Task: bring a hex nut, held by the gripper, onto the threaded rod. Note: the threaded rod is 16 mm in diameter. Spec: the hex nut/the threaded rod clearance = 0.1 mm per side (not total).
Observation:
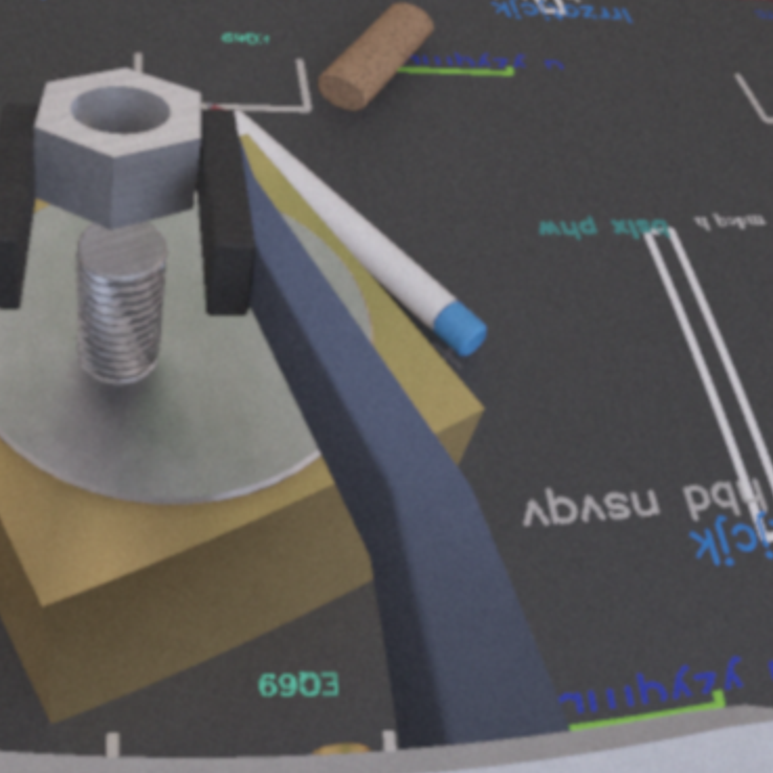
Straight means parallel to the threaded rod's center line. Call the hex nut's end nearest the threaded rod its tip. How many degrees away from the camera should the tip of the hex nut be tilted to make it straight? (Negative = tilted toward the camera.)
10.2°
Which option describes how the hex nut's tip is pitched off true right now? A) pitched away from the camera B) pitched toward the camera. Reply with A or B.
B
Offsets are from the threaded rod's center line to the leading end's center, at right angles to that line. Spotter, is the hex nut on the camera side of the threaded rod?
No
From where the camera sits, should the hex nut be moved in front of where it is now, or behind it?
in front
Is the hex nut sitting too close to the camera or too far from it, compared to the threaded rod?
Too far
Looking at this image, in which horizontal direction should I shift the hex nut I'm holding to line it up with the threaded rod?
To the right.
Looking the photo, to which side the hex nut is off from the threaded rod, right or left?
Left
